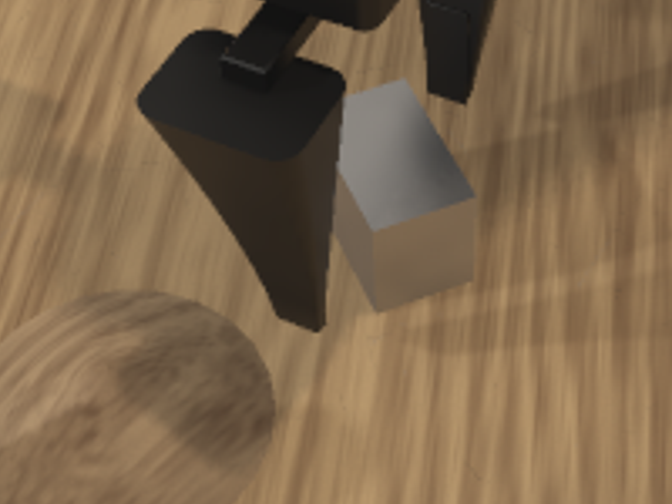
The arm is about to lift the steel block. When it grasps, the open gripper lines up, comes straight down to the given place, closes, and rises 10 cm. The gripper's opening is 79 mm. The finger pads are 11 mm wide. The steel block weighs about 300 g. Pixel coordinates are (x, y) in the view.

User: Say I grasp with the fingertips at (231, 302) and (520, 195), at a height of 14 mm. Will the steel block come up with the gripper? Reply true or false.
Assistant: true
